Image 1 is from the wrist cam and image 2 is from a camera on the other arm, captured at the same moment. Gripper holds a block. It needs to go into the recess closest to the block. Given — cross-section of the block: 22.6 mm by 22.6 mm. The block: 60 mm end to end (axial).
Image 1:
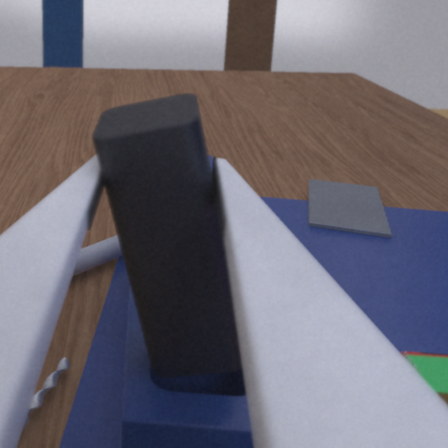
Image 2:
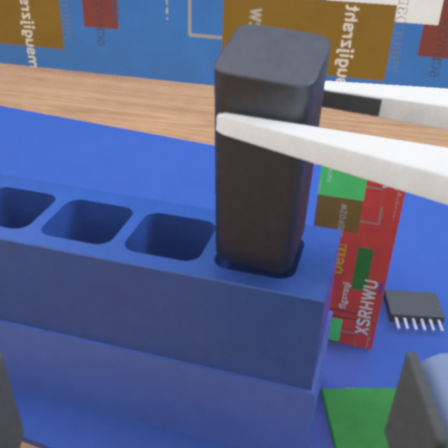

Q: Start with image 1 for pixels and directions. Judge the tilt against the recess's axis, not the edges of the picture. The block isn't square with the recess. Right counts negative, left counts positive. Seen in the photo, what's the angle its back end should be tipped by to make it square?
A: -14°

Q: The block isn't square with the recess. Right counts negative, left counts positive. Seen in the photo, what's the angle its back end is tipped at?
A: 14°

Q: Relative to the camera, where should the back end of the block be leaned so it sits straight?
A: Away from the camera

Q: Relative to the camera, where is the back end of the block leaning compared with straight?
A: Toward the camera

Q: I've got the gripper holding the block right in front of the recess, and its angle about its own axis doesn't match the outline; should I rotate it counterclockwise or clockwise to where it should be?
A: Rotate it 3° counterclockwise.
